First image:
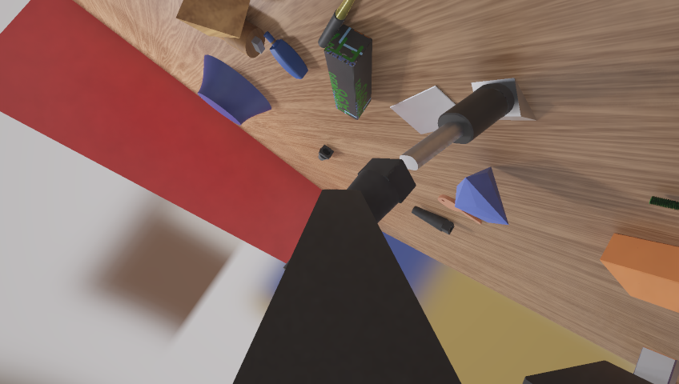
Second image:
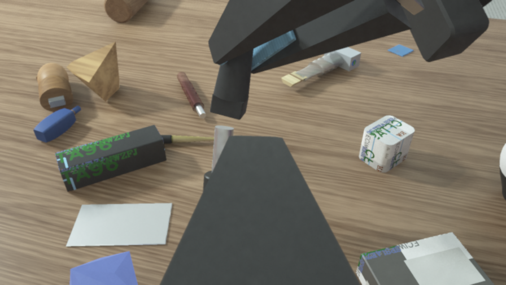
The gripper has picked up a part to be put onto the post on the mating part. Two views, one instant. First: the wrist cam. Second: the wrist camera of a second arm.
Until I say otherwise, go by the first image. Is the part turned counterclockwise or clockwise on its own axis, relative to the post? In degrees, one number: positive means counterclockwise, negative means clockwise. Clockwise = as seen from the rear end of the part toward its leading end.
1.2
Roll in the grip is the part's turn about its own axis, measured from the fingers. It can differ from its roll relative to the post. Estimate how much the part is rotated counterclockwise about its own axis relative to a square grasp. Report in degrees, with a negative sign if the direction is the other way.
32.7
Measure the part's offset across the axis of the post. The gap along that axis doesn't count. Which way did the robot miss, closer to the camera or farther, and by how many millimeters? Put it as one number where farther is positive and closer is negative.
-1.4 mm
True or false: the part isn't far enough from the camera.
True
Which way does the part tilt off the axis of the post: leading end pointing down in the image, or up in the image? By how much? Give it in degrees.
Up, 10.0°
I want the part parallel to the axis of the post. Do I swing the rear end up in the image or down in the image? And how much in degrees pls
Up, 10.0°
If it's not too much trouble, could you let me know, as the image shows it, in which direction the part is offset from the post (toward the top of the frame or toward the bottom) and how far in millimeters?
Toward the top of the frame, 0.6 mm
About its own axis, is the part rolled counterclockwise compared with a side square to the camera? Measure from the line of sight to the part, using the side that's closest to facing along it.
No
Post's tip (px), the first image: (408, 162)
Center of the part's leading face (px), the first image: (393, 171)
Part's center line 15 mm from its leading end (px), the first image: (369, 198)
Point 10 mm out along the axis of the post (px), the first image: (389, 176)
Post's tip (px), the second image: (224, 127)
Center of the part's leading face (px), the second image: (228, 112)
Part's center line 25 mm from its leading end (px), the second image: (236, 66)
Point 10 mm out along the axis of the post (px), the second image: (225, 108)
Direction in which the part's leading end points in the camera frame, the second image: [-0.18, 0.89, 0.42]
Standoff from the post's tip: 8.1 mm
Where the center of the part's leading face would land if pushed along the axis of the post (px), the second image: (226, 127)
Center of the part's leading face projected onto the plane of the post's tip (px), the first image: (409, 160)
